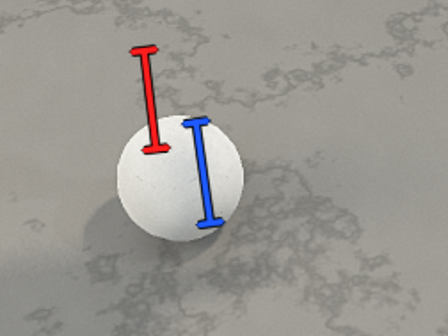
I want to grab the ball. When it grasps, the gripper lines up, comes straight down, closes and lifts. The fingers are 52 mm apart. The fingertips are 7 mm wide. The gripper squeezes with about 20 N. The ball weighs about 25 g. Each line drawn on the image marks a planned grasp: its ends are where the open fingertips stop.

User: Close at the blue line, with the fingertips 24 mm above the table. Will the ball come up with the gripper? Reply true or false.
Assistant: true
